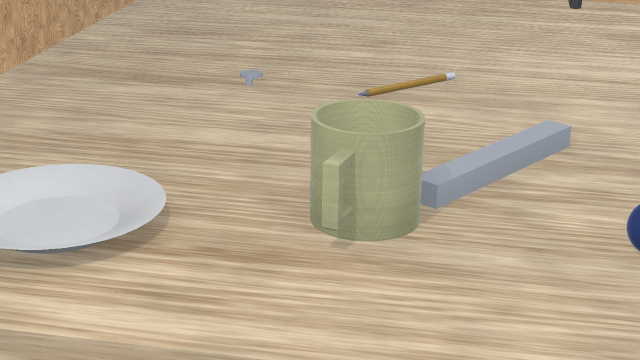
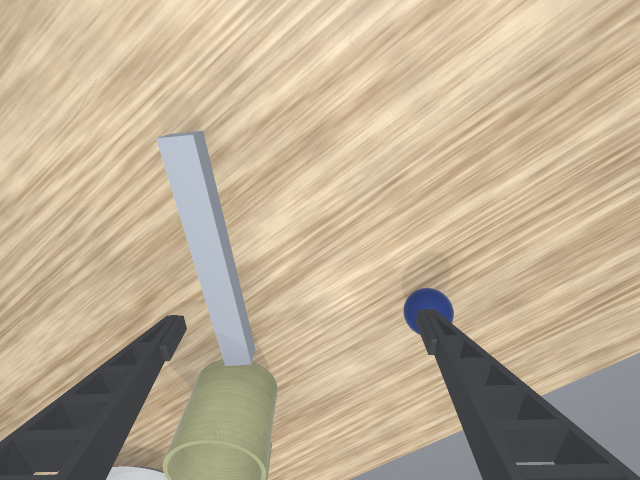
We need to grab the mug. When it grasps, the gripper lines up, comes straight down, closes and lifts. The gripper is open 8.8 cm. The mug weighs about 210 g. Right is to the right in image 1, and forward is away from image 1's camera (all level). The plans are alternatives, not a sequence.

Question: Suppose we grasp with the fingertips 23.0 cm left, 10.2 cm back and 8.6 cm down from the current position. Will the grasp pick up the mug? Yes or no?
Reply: Yes

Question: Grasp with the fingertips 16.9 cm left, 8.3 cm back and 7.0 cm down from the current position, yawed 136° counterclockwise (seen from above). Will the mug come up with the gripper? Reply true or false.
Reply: false

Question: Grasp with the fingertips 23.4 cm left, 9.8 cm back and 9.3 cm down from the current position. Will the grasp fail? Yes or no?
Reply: No

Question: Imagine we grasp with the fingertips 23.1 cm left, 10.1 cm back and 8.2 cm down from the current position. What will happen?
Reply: It's held firmly, and lifts cleanly.

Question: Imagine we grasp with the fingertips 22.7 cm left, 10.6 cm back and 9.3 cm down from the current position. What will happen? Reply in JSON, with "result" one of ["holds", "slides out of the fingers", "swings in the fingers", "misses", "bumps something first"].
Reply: {"result": "holds"}

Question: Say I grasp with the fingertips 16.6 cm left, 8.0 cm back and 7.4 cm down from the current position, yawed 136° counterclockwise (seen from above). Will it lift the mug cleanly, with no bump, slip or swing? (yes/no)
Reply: no
